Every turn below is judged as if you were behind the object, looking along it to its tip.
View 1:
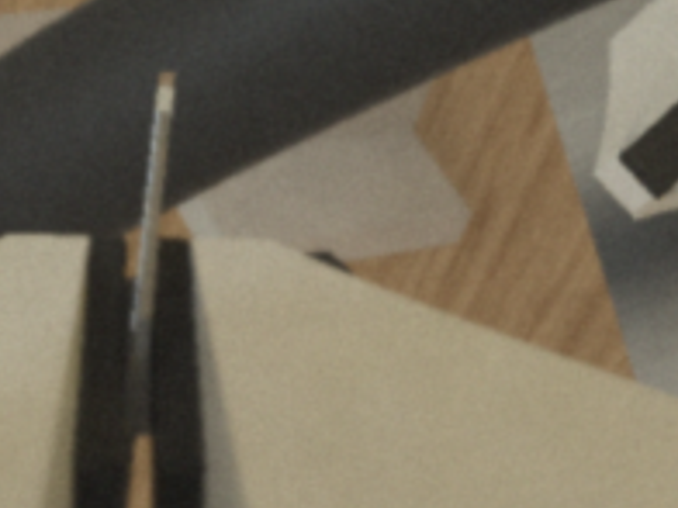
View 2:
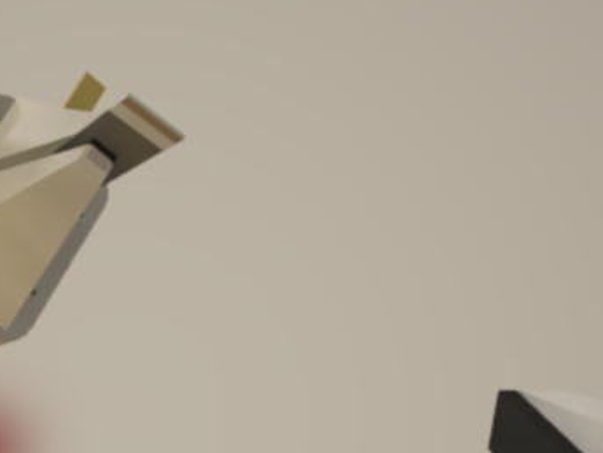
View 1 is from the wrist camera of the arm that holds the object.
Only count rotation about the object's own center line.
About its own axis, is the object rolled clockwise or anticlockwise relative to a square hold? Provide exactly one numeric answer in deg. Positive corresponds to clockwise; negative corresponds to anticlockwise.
5
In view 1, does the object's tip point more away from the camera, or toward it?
Away
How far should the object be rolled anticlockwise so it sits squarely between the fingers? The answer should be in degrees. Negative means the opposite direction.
5
